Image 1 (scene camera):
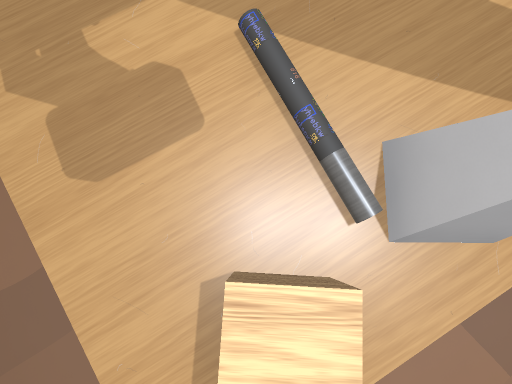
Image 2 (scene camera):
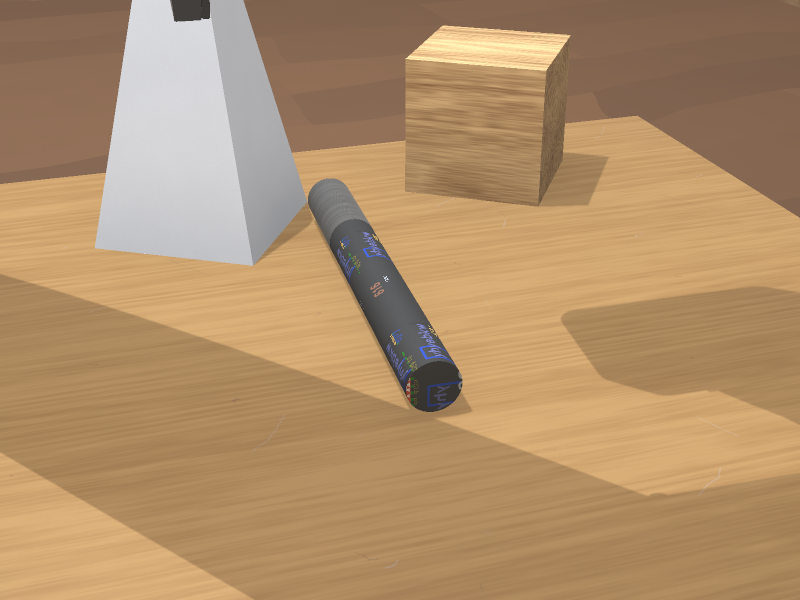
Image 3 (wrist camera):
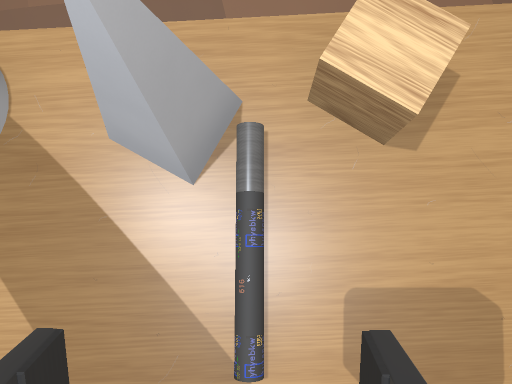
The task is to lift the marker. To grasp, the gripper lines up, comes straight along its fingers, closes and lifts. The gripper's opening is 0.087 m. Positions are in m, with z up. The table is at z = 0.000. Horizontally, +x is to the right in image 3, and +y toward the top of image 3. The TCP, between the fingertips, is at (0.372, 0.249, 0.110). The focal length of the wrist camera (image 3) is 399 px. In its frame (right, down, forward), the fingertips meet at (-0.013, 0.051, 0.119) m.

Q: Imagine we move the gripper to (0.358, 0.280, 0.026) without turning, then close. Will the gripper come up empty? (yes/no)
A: yes

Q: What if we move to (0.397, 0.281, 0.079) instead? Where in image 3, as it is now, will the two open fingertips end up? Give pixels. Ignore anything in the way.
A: (176, 254) and (402, 254)

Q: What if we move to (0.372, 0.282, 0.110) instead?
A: (75, 250) and (355, 250)
